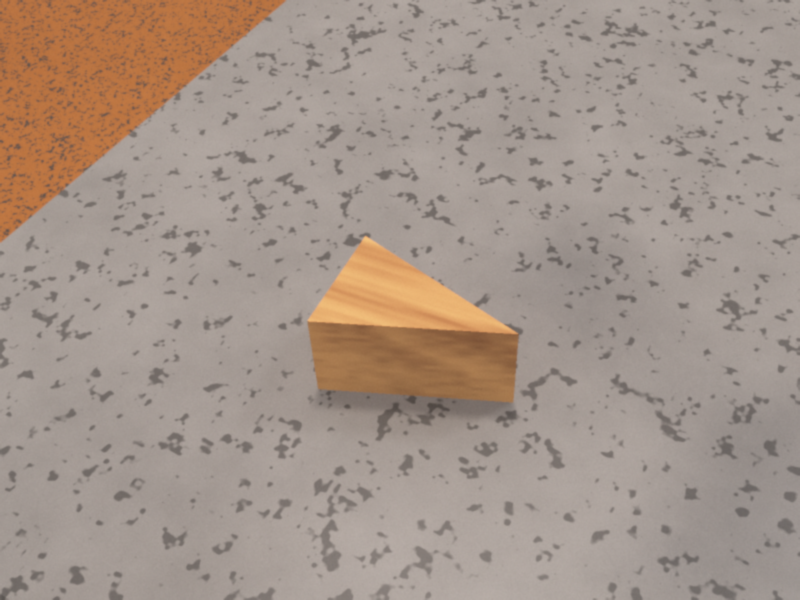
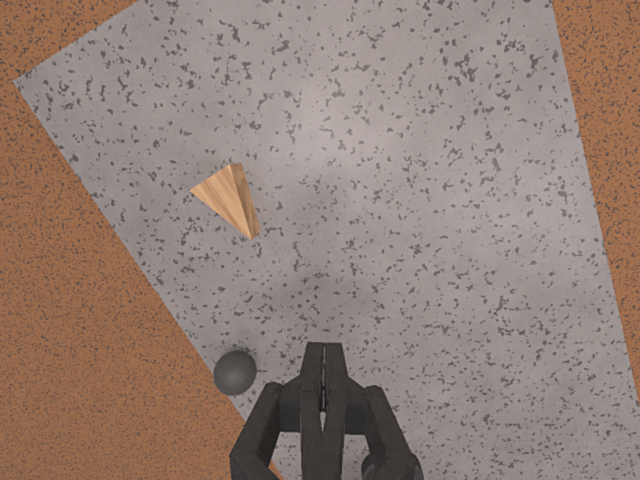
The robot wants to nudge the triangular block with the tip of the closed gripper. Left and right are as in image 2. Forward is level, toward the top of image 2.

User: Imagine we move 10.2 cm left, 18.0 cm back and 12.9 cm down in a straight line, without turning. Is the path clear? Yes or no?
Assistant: Yes
